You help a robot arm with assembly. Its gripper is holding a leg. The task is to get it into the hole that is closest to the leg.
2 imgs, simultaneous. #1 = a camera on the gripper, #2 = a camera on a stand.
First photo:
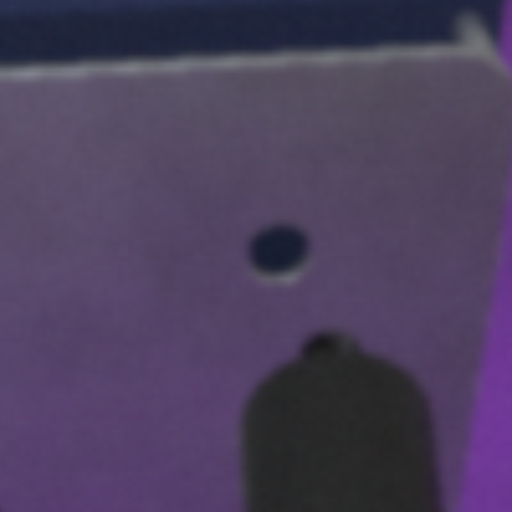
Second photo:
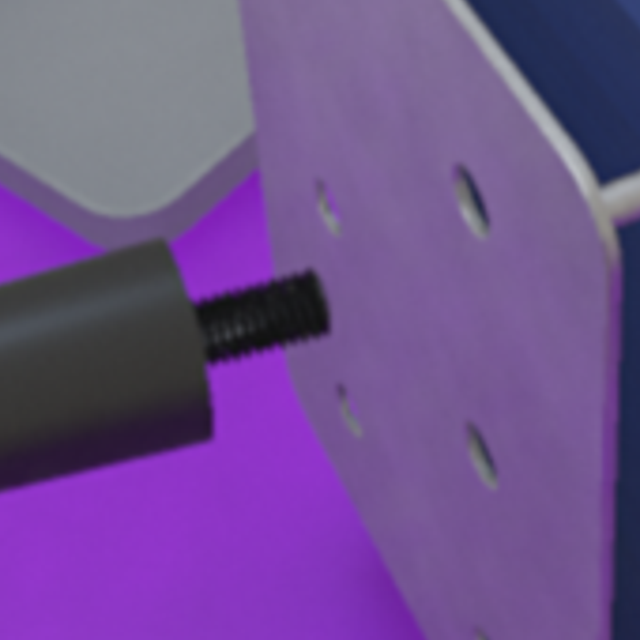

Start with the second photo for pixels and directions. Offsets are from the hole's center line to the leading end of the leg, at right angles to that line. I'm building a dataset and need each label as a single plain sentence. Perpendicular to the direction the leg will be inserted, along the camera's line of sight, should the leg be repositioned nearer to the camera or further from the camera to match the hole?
It should be repositioned further from the camera.
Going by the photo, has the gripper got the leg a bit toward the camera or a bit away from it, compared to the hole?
A bit toward the camera, 1.8 mm.
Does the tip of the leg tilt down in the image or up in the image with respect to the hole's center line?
Down
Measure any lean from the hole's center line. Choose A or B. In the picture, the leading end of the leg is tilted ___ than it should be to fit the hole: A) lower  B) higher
A
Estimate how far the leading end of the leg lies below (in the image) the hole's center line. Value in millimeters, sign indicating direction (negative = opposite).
5.3
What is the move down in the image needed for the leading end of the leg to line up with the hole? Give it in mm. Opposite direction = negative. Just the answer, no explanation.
-5.3
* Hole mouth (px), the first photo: (279, 253)
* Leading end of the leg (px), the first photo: (329, 355)
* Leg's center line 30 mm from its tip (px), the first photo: (339, 478)
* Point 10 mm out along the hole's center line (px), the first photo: (285, 288)
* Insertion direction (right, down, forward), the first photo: [-0.06, -0.70, 0.71]
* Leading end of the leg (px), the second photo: (321, 301)
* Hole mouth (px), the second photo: (470, 200)
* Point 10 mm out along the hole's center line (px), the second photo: (406, 226)
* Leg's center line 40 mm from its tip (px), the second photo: (30, 379)
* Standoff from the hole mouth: 25.4 mm
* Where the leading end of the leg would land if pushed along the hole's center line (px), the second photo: (488, 235)
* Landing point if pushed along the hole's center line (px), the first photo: (310, 261)
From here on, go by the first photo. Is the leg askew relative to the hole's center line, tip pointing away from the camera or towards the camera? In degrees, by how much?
Away, 5°
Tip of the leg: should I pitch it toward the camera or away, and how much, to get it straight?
Toward, 5°
